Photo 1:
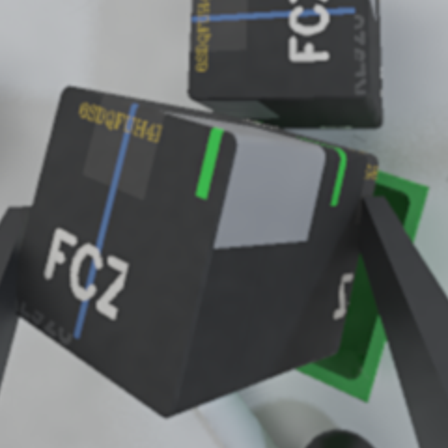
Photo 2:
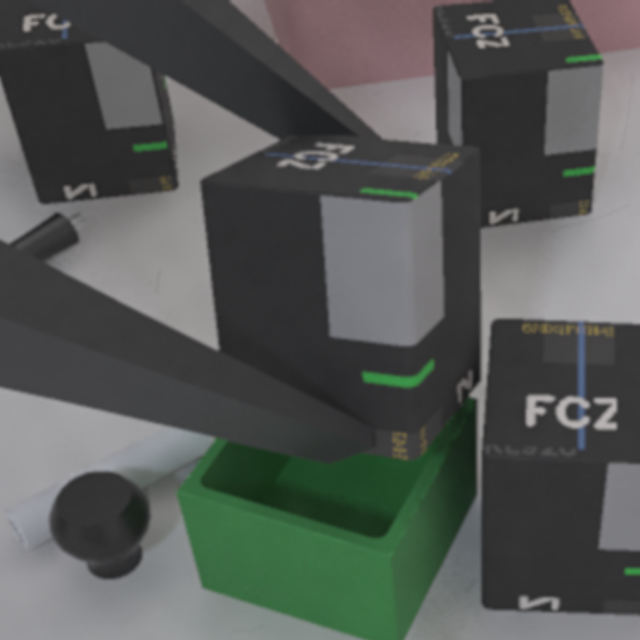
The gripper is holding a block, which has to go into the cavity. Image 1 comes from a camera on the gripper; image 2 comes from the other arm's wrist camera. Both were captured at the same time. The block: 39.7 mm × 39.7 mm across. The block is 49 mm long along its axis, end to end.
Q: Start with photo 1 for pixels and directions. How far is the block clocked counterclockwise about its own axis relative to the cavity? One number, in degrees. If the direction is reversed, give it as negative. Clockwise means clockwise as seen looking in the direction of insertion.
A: 2.6

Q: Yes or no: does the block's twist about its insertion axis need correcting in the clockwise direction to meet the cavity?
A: Yes

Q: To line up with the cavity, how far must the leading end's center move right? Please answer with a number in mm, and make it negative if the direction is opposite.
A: 3

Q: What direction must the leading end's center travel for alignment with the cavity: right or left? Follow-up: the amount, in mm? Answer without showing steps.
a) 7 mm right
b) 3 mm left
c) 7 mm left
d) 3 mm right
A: d

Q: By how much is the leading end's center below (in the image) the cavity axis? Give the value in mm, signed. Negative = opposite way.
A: -6

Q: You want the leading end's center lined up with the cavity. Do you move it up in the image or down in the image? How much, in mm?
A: 6 mm down

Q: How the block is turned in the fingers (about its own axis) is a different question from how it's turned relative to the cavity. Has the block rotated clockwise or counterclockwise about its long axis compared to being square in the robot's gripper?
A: clockwise

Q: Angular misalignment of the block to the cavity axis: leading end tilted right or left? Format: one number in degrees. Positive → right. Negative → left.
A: 19.8

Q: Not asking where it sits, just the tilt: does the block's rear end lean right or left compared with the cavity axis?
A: left
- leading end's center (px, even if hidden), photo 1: x=276, y=224
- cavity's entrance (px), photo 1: x=296, y=252
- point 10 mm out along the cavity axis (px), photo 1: x=288, y=254
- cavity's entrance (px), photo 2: x=333, y=442
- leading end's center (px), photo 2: x=360, y=404
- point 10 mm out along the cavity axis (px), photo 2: x=328, y=408
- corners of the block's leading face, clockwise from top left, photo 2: x=227, y=432, x=314, y=357, x=481, y=379, x=415, y=461
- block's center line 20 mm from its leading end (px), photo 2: x=355, y=312
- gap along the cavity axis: 8 mm
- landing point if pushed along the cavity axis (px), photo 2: x=363, y=433
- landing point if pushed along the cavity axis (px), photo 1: x=284, y=223
